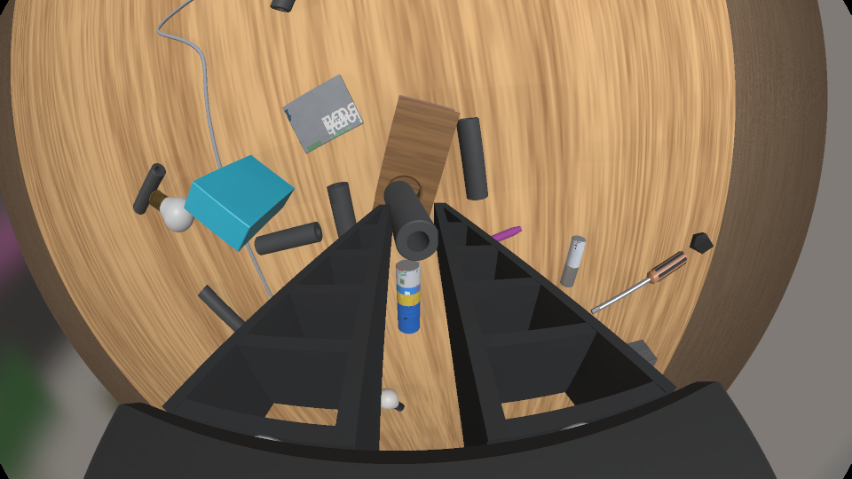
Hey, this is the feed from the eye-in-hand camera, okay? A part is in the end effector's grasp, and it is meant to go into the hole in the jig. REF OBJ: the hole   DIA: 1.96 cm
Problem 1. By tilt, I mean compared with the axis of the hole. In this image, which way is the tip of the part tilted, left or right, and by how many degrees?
Left, 8.8 degrees

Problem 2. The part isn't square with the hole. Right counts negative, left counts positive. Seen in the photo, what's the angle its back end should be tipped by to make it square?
8.8°

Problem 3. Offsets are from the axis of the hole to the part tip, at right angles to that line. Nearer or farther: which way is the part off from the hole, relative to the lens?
Nearer

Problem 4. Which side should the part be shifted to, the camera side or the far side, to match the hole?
The far side, 1.6 mm.

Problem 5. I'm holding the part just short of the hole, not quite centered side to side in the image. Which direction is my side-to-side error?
Leftward.

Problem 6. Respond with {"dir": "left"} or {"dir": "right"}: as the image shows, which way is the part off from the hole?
{"dir": "left"}
